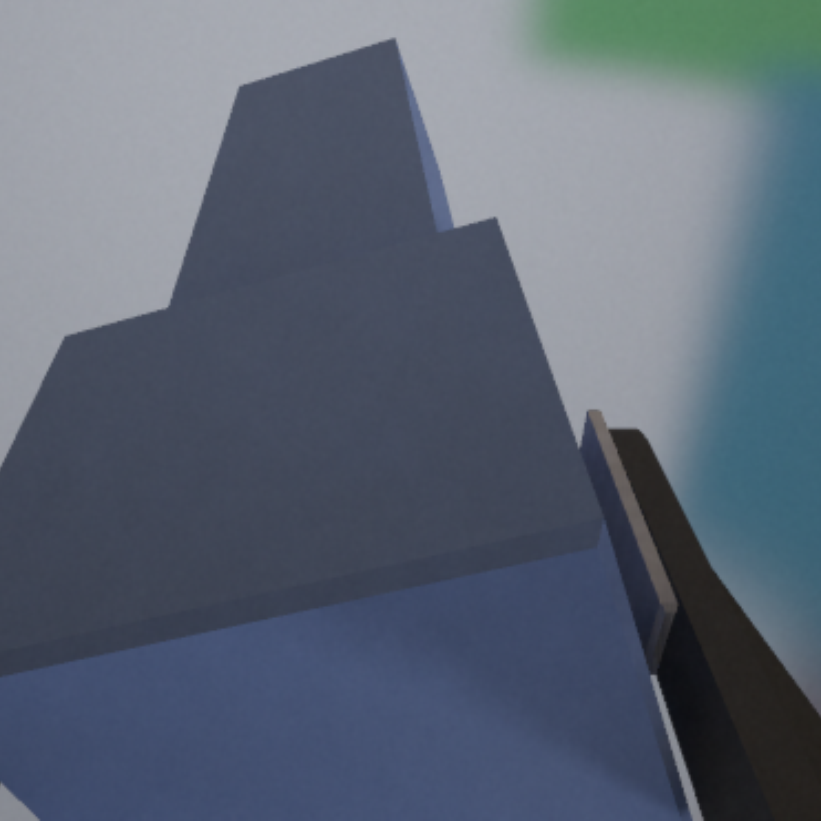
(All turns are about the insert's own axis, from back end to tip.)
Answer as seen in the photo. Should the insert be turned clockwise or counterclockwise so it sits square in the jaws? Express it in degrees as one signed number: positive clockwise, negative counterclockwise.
19
